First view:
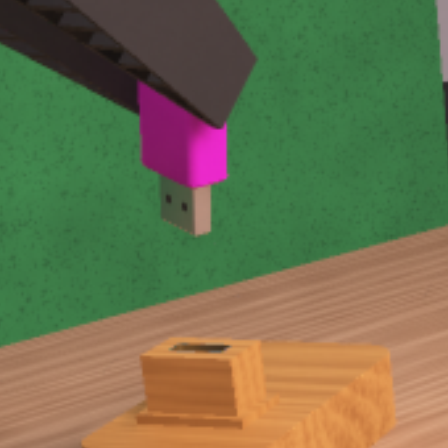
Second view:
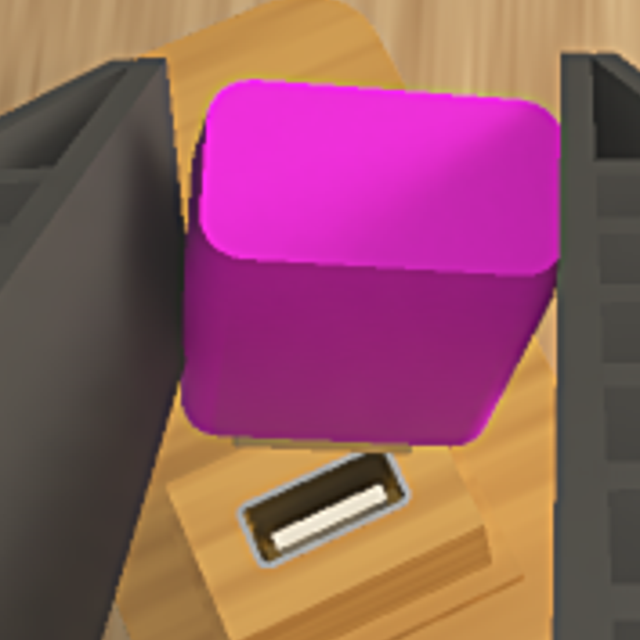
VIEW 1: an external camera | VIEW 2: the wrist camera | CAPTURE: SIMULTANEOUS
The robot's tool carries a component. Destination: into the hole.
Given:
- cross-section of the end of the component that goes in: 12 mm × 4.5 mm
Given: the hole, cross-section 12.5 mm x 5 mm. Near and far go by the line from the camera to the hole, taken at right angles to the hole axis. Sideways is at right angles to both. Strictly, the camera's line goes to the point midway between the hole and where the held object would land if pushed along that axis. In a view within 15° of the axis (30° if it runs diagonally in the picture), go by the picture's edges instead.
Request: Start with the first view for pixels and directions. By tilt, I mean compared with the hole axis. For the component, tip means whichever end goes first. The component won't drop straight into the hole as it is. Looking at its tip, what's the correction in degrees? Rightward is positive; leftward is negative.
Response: +5°

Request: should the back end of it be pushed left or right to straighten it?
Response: left

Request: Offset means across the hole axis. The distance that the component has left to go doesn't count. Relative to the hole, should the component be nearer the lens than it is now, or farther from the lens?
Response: Farther

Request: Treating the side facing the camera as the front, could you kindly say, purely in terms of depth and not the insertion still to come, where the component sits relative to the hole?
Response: In front of it

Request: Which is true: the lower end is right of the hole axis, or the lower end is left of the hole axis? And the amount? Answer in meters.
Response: 0.000 m

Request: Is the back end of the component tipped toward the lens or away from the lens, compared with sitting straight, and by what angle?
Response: Toward the lens, 10°

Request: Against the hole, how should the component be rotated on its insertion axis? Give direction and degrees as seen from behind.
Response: Anticlockwise 26°

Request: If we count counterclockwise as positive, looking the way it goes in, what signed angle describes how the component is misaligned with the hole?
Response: -26°
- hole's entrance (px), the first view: [200, 348]
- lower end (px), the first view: [186, 225]
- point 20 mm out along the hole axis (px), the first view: [188, 259]
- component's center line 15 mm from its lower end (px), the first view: [183, 158]
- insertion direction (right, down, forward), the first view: [0.06, 0.93, 0.37]
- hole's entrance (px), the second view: [323, 504]
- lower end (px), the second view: [323, 419]
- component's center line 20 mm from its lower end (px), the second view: [348, 323]
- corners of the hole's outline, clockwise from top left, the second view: [240, 510], [381, 445], [406, 498], [264, 565]
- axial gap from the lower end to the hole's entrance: 0.028 m
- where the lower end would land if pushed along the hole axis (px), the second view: [368, 529]
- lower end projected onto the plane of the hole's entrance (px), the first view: [202, 353]

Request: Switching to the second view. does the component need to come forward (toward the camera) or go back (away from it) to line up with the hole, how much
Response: back, 3 mm

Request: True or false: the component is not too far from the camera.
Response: True
